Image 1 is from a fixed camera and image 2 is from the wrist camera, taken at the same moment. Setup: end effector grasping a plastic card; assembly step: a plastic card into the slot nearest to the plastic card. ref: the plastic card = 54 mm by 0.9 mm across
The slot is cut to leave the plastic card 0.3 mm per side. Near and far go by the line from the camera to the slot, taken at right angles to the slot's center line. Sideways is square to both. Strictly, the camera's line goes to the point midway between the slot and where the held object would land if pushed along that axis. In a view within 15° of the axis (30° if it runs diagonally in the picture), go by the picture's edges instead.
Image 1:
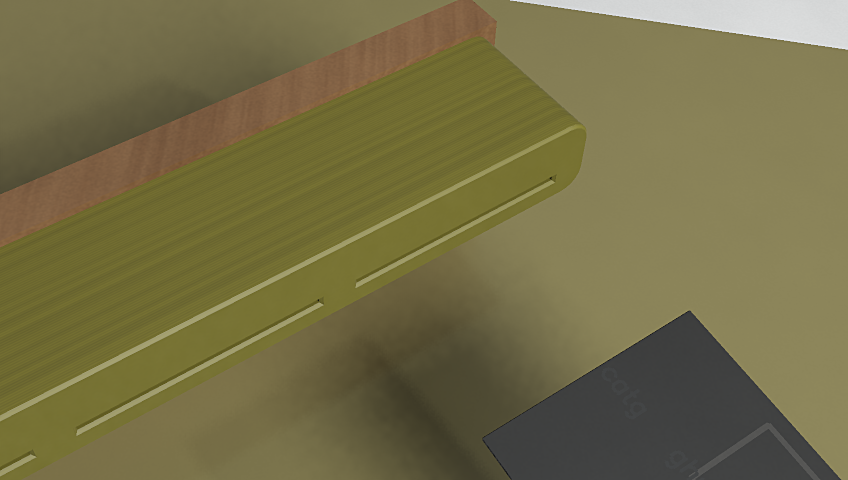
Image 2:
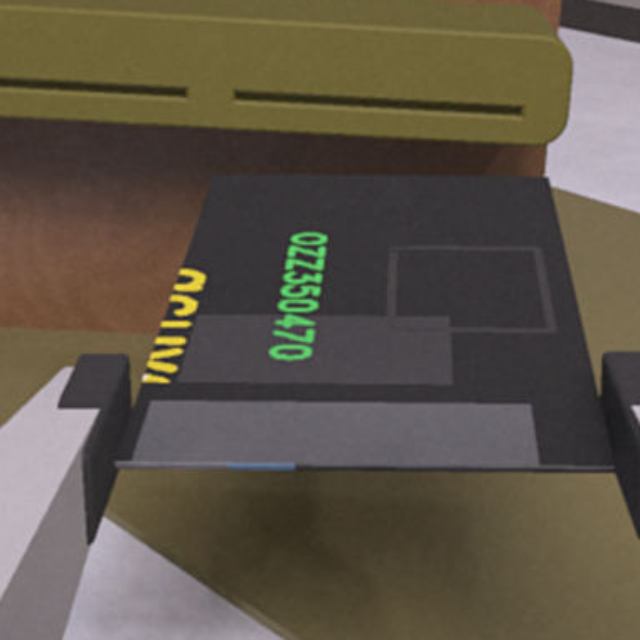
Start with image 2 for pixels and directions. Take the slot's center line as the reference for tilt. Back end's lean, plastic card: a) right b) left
b
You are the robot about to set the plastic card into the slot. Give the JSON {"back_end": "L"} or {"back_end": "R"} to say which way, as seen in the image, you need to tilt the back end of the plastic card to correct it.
{"back_end": "R"}
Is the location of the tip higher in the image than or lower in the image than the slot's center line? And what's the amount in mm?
lower, 2.0 mm
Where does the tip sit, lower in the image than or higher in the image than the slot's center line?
lower
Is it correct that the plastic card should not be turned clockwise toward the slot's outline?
No
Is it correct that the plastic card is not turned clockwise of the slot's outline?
Yes
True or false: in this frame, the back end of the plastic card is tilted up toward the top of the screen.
False
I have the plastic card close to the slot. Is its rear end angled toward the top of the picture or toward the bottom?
Bottom
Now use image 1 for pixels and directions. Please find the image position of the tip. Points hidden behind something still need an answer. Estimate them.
(589, 372)
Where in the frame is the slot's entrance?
(460, 228)
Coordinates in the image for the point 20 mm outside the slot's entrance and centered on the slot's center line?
(515, 287)
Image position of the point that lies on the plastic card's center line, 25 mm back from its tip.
(668, 470)
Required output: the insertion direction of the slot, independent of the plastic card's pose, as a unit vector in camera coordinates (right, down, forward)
[-0.58, -0.63, 0.52]
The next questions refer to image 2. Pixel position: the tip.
(381, 177)
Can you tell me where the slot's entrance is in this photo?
(378, 105)
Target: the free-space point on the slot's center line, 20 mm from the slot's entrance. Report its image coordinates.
(379, 129)
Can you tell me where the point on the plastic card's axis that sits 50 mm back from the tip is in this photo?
(373, 317)
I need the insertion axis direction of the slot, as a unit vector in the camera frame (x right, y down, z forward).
[-0.02, -0.28, 0.96]
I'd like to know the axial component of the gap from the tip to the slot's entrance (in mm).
44.7 mm
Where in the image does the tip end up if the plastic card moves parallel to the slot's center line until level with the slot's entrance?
(378, 115)
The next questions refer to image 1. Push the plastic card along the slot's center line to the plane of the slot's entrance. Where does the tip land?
(459, 234)
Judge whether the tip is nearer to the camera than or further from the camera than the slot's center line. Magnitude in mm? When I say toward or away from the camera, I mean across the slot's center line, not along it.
further, 1.8 mm
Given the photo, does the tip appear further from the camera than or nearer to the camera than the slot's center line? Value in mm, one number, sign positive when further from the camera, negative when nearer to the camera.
+1.8
